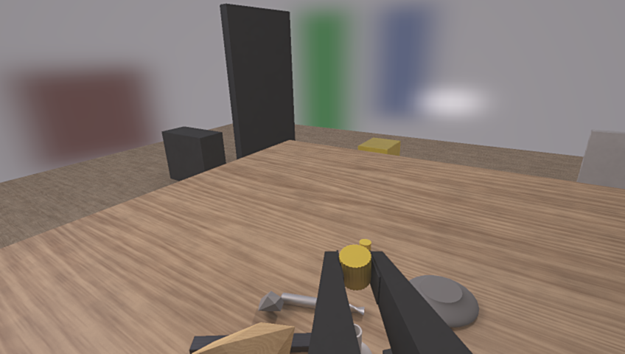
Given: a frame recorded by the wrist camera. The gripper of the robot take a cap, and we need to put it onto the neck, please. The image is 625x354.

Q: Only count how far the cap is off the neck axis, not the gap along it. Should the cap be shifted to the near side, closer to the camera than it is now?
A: No
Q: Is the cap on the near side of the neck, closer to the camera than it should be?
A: Yes
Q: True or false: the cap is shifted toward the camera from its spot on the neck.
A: True
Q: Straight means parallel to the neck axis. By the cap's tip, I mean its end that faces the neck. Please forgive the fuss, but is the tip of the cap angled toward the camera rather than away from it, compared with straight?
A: No
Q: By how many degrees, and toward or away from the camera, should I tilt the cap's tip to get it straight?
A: 11 degrees, toward the camera.
